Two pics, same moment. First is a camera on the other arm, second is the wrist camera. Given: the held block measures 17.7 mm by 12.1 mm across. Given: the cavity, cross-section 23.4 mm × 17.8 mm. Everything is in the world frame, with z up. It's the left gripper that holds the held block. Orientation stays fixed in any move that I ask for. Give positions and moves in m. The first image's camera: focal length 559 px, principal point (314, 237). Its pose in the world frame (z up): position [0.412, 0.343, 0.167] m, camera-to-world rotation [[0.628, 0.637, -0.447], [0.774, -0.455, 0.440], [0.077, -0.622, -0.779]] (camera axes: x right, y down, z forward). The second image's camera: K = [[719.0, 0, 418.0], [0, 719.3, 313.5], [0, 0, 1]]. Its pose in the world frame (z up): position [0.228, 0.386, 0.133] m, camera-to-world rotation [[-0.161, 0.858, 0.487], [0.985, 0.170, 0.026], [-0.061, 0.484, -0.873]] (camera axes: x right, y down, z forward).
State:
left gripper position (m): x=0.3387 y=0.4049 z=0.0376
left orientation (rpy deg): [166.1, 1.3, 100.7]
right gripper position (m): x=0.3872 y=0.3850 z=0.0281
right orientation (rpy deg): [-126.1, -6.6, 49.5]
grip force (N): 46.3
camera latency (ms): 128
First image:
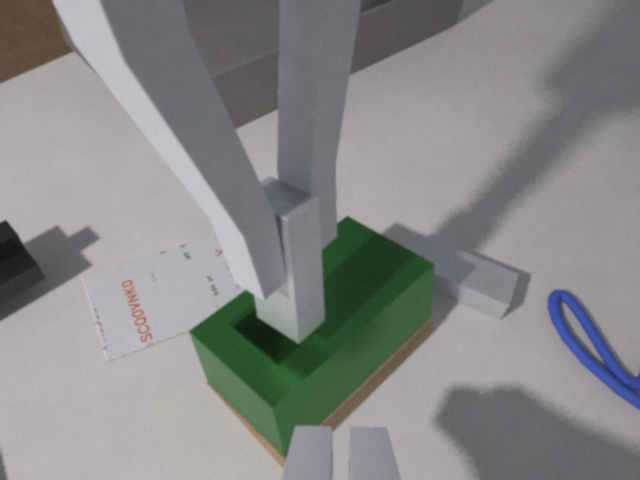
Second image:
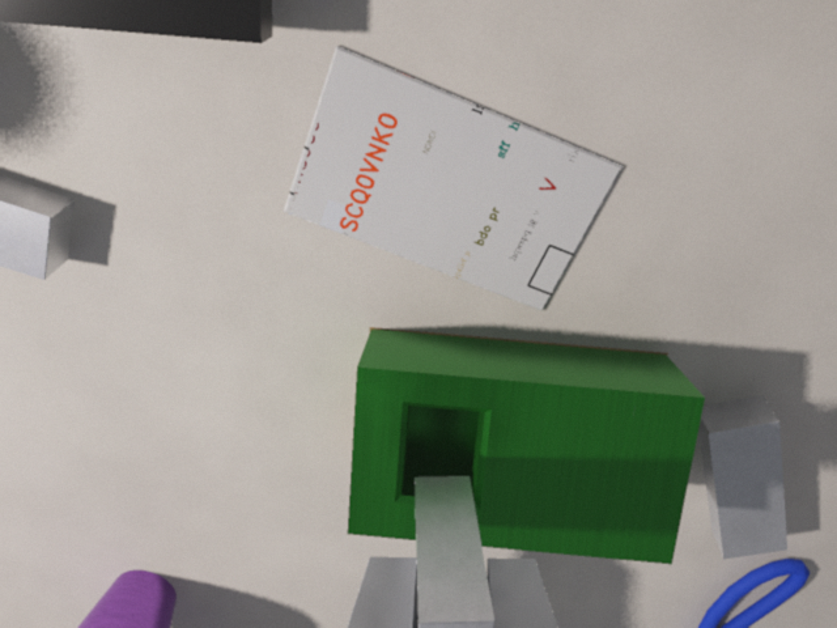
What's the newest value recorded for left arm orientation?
[166.1, 1.3, 100.7]

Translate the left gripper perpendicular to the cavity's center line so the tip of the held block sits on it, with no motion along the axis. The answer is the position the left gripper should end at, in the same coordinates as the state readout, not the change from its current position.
x=0.3304 y=0.4032 z=0.0355

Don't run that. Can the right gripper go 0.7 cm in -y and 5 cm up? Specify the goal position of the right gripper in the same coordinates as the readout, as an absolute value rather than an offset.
x=0.3872 y=0.3780 z=0.0781
